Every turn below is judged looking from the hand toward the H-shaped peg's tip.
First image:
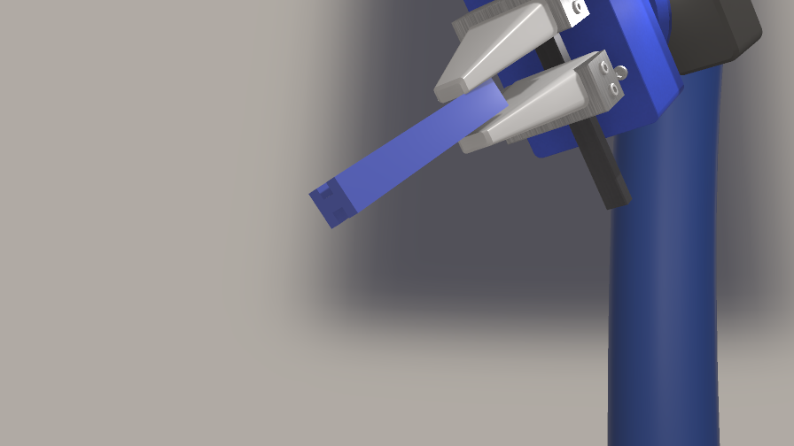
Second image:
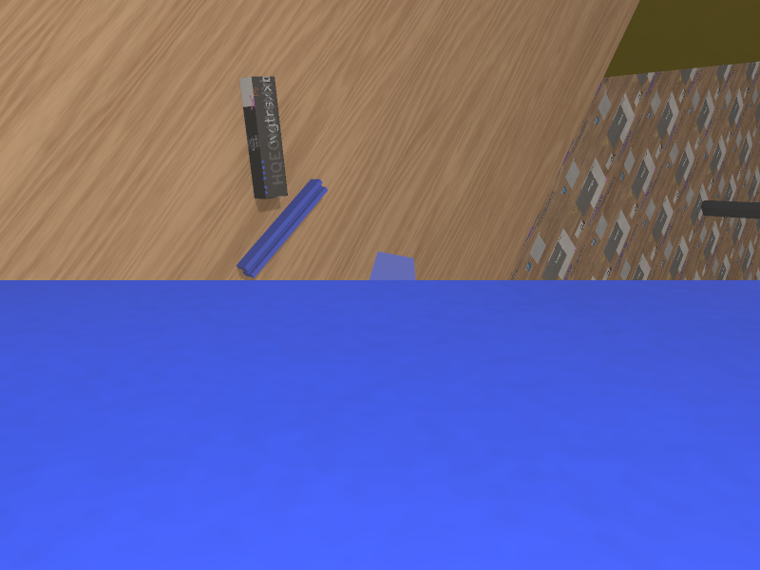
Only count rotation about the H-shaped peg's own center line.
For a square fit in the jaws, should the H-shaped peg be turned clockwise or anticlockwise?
Anticlockwise
